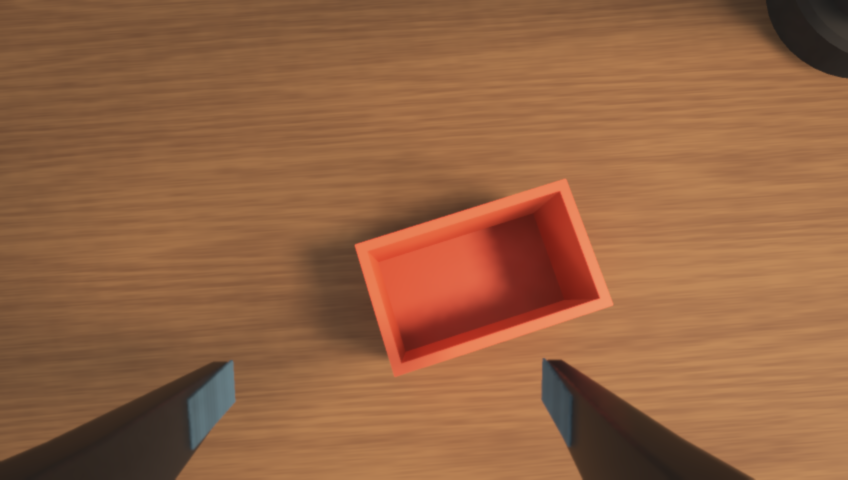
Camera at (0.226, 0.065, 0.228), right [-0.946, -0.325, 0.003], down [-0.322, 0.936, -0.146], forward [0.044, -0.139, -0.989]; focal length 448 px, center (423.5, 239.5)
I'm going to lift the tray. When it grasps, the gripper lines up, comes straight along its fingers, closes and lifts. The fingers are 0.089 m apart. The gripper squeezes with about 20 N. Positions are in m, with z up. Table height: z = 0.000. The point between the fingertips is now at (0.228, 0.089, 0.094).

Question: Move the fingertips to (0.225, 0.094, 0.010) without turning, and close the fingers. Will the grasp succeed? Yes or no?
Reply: No

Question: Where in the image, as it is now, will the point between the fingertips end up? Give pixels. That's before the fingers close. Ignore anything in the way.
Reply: (403, 364)
